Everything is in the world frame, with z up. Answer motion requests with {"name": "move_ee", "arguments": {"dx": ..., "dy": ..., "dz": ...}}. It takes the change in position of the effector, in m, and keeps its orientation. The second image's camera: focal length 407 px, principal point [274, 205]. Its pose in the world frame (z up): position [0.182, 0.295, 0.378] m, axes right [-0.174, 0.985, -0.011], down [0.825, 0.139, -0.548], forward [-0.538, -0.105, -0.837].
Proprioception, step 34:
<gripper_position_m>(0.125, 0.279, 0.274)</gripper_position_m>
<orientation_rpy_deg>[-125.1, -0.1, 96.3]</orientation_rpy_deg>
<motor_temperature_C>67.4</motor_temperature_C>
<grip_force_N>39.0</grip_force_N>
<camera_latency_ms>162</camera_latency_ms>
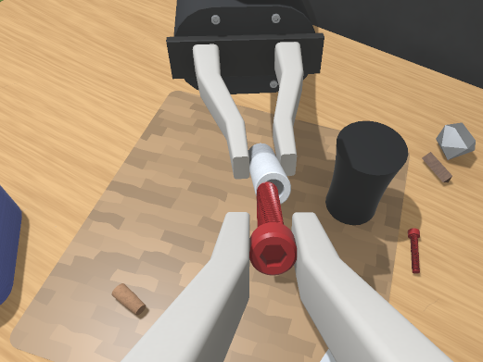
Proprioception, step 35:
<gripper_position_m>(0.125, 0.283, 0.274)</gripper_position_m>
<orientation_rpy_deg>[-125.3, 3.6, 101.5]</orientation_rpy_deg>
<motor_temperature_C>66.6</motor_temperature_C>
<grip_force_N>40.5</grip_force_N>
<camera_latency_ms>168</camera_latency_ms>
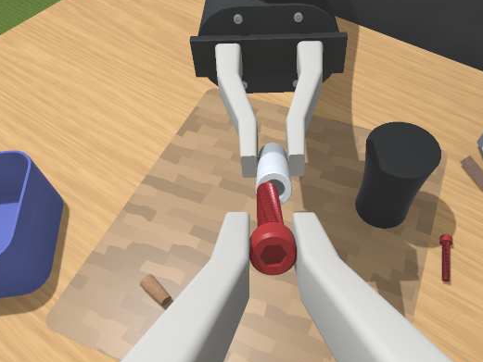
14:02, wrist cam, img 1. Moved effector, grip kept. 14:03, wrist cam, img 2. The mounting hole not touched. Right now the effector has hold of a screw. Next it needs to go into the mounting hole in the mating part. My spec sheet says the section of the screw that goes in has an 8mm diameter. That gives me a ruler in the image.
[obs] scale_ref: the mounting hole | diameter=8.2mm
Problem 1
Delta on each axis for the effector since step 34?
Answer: (0.000, 0.004, 0.000)
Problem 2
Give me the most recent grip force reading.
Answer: 40.5 N
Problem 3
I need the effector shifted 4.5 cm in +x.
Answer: {"name": "move_ee", "arguments": {"dx": 0.045, "dy": 0.000, "dz": 0.000}}
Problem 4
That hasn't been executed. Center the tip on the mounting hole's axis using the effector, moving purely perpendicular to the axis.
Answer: {"name": "move_ee", "arguments": {"dx": 0.000, "dy": 0.002, "dz": 0.000}}
